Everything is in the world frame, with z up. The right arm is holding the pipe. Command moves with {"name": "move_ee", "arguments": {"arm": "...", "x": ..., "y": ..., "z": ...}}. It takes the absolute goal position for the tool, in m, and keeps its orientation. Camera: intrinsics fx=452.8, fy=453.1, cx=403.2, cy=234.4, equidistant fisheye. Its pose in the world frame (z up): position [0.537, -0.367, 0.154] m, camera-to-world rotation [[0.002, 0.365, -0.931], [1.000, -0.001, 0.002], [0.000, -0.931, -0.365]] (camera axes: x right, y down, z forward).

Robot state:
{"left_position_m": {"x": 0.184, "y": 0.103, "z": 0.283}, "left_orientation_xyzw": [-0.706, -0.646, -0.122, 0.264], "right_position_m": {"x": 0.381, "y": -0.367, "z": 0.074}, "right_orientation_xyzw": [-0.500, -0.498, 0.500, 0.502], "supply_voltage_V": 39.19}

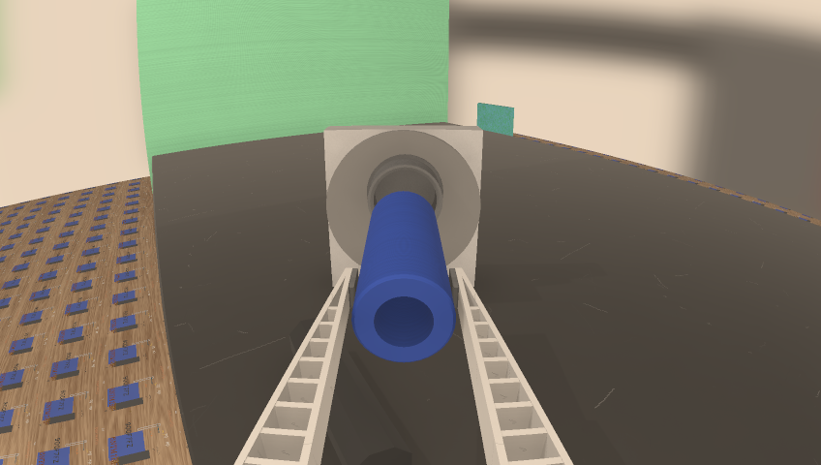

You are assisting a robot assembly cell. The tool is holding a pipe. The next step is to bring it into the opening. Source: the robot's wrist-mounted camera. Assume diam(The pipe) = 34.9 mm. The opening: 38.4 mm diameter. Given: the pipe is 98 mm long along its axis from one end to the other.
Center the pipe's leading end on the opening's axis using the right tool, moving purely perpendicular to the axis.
{"name": "move_ee", "arguments": {"arm": "right", "x": 0.381, "y": -0.366, "z": 0.075}}

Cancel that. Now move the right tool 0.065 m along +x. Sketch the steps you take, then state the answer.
Now at {"x": 0.381, "y": -0.367, "z": 0.074}
Move by {"x": 0.065, "y": 0.000, "z": 0.000}
x: 0.381 + 0.065 = 0.446
y: -0.367 + 0.000 = -0.367
z: 0.074 + 0.000 = 0.074
Answer: {"name": "move_ee", "arguments": {"arm": "right", "x": 0.446, "y": -0.367, "z": 0.074}}
